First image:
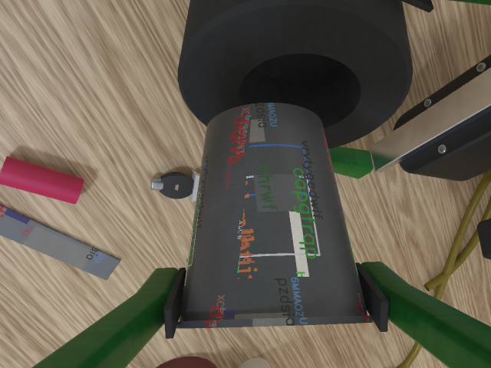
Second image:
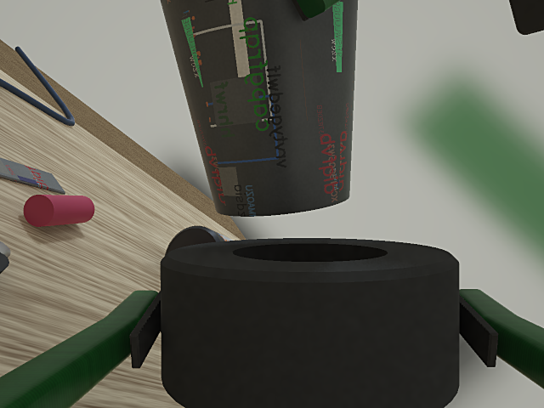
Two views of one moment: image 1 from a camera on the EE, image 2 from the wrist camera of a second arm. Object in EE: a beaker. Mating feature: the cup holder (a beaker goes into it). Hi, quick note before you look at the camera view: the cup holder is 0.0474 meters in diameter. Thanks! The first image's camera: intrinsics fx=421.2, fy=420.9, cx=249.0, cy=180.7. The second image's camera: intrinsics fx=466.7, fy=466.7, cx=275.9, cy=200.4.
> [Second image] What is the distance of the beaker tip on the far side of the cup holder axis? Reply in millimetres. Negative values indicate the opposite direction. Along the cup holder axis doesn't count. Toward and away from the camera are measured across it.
10.2

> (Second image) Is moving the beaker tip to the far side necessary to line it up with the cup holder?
no

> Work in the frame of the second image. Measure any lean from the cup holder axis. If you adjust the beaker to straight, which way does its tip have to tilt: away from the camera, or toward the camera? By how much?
Toward the camera, 8.8 degrees

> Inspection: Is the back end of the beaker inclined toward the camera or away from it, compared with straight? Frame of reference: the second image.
The back end is inclined 8.8° toward the camera.

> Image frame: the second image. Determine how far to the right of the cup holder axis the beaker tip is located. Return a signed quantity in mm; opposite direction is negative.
-8.4
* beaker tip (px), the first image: (264, 131)
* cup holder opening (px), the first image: (299, 97)
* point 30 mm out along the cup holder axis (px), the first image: (298, 163)
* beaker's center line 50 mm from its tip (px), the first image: (270, 262)
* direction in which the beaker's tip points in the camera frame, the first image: [-0.03, -0.95, 0.32]
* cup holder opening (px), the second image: (309, 251)
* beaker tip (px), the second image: (282, 202)
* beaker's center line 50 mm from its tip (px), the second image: (265, 45)
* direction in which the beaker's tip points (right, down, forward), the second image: [0.11, 0.98, 0.16]
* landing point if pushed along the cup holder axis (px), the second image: (282, 247)
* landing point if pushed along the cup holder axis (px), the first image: (265, 99)

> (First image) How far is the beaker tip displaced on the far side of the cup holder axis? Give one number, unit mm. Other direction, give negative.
1.5
